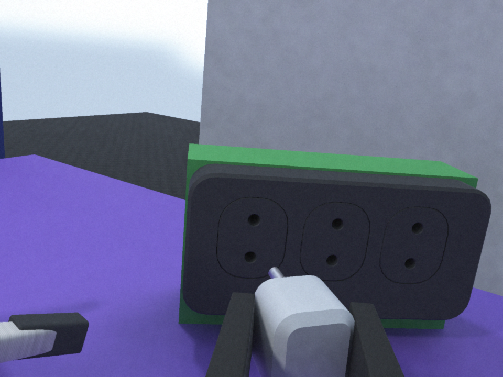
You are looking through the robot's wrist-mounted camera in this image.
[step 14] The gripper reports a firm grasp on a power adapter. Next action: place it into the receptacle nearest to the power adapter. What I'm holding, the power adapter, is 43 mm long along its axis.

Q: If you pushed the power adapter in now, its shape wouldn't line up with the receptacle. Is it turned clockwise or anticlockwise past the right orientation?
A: It's turned anticlockwise past it.
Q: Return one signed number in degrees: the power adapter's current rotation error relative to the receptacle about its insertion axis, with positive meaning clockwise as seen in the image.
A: -2
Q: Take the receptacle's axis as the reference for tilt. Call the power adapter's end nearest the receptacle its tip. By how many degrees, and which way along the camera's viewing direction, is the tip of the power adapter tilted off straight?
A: 3° toward the camera
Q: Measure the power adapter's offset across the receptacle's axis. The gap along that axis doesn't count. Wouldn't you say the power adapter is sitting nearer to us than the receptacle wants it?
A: No
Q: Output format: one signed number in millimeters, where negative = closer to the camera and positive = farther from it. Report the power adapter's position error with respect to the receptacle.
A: 4
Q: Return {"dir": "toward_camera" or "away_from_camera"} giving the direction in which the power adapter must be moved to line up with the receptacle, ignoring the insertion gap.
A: {"dir": "toward_camera"}
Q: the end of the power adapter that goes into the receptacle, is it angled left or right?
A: left
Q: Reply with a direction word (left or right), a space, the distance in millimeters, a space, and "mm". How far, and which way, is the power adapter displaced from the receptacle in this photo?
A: right 1 mm
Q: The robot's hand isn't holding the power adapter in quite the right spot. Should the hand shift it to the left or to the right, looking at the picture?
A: It should shift it to the left.
